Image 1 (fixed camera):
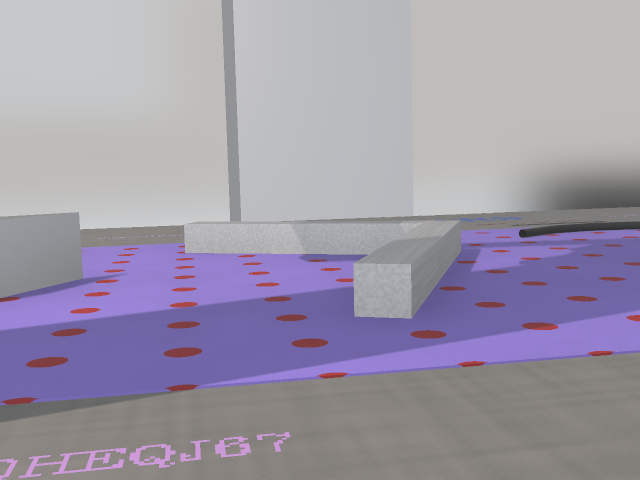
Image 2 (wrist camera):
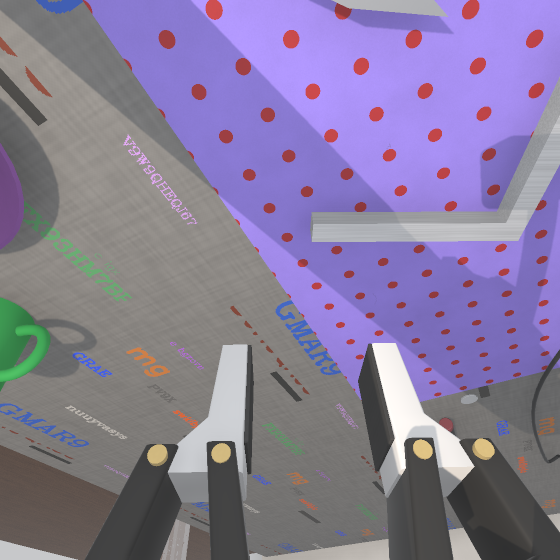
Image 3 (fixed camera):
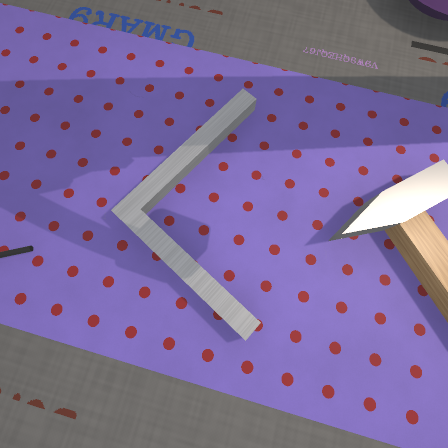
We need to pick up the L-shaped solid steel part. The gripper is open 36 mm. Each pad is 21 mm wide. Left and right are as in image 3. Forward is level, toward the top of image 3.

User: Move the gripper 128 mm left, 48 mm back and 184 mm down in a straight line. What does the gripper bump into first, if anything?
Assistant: The L-shaped solid steel part
